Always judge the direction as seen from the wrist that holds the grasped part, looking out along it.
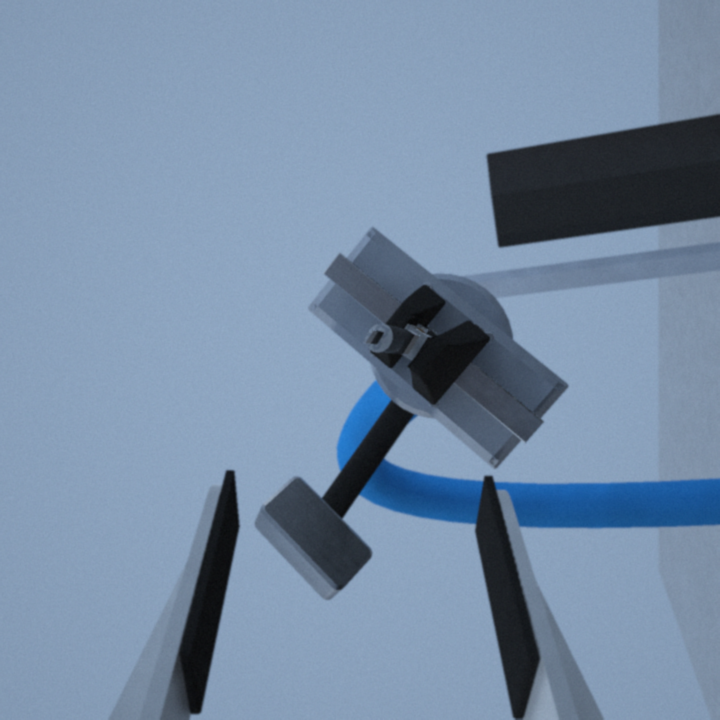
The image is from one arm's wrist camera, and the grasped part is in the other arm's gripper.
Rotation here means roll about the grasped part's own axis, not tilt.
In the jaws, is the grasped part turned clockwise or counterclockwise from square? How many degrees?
7.3° clockwise
